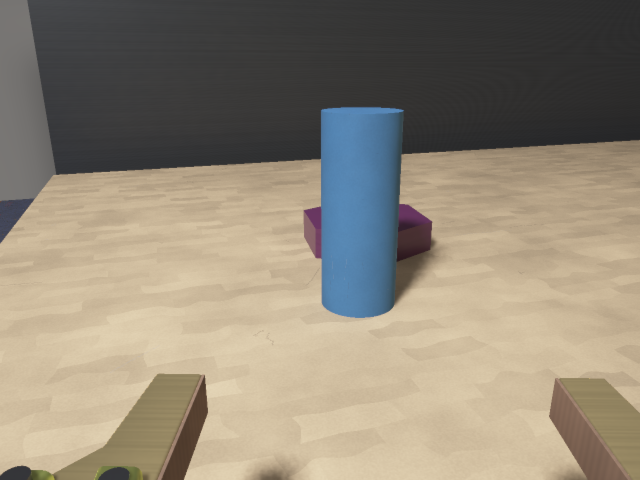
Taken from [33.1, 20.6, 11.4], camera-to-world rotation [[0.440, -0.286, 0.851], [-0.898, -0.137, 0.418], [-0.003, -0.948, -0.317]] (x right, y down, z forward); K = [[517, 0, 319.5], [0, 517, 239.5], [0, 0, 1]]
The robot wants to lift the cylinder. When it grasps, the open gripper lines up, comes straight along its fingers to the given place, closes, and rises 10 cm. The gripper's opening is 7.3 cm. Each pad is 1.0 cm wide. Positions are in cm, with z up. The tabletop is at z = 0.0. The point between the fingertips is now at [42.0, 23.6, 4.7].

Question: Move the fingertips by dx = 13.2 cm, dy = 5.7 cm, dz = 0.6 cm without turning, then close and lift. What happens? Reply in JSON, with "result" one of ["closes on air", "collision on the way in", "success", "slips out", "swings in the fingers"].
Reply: {"result": "success"}

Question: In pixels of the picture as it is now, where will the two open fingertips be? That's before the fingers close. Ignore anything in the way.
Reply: [283, 201] and [438, 202]
